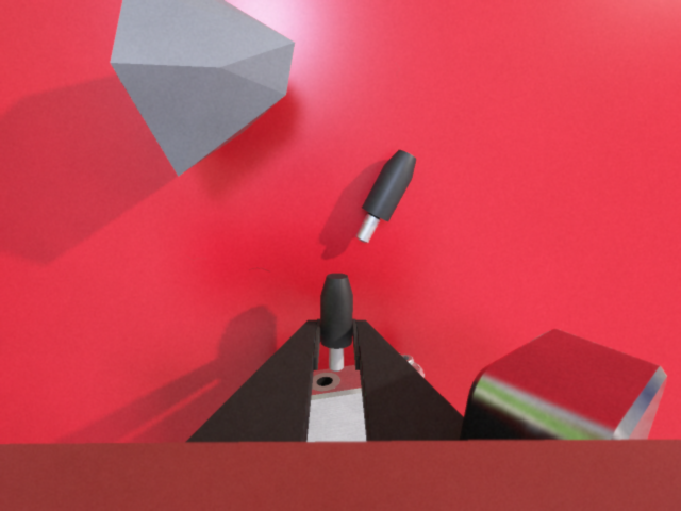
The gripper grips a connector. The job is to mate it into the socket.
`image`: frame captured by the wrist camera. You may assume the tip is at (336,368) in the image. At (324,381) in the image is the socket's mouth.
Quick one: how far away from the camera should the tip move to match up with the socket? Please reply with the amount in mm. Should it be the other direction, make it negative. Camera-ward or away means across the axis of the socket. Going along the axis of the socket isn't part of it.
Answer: 2.4
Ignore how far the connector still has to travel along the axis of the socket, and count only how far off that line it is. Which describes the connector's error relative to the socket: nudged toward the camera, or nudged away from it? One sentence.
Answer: It's nudged toward the camera.
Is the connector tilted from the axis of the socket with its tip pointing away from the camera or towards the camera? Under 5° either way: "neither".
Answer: neither
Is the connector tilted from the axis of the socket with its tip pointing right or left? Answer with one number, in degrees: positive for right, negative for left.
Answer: -6
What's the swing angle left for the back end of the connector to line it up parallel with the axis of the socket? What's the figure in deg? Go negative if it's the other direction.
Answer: 6
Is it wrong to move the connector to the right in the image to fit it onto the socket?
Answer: Yes
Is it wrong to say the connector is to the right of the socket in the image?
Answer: No
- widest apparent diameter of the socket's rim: 17 px
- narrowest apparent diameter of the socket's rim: 9 px
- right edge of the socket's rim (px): (332,380)
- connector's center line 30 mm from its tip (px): (337,291)
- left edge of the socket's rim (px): (316,382)
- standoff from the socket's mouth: 6.1 mm
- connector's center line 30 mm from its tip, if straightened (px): (327,292)
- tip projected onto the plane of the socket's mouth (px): (337,383)
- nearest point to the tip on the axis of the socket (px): (322,367)
